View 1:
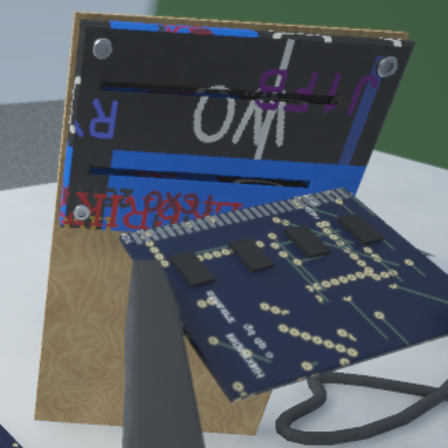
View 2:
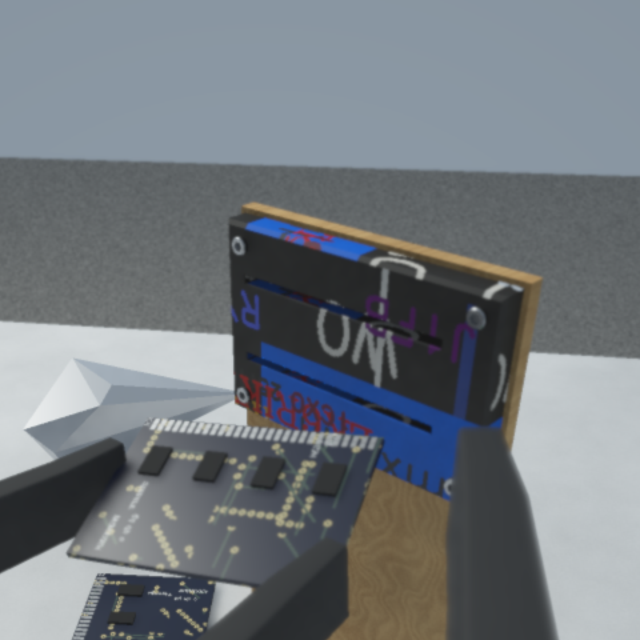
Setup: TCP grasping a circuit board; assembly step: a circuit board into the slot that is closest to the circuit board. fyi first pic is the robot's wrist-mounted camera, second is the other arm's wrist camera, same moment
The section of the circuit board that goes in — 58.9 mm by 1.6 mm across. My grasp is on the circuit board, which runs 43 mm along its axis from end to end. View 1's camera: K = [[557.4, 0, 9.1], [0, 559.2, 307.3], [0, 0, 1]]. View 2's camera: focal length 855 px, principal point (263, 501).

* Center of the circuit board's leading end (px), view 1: (236, 211)
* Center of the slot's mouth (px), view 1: (199, 177)
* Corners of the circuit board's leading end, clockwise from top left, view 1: (123, 233), (340, 187), (336, 192), (122, 239)
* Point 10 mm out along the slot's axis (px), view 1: (209, 190)
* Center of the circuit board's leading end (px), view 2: (260, 428)
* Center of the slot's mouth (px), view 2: (331, 390)
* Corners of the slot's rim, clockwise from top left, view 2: (247, 353), (429, 426), (428, 433), (247, 360)
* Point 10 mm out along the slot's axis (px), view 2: (305, 404)
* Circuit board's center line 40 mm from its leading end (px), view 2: (193, 565)
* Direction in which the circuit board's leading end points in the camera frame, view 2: [0.34, -0.74, 0.58]
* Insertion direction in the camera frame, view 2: [0.69, -0.42, 0.59]
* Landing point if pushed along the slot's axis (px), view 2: (335, 388)
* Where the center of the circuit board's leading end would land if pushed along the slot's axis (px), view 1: (205, 174)
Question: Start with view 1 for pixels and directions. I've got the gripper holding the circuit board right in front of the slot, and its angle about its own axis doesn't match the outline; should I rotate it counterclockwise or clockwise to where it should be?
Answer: Rotate it 4° clockwise.
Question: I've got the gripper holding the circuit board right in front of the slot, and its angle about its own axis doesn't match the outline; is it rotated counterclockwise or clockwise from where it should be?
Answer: It's rotated 4° counterclockwise from where it should be.
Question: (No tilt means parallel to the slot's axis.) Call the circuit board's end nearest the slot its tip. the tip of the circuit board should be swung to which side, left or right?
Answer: right
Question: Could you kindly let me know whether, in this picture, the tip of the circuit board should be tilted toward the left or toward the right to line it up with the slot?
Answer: The tip should be tilted toward the right.
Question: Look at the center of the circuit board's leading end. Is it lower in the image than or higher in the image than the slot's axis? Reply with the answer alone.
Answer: Higher
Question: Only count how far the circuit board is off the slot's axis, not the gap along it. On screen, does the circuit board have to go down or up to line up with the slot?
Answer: Down
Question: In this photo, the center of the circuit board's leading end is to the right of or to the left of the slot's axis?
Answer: Right
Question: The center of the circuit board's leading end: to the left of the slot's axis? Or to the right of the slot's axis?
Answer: Right
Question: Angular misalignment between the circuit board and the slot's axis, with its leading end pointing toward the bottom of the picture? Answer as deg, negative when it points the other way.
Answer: -17
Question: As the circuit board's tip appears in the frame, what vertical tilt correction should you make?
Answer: Tip tilted down
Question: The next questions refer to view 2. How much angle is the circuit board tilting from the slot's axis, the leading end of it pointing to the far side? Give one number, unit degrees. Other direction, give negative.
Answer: +7
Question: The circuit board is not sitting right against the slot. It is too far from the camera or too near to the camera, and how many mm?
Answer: Too near to the camera, by 2 mm.
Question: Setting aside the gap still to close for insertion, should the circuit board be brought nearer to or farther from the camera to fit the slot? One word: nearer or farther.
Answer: farther
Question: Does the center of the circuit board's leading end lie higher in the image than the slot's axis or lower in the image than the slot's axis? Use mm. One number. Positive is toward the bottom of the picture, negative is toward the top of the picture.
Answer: 0
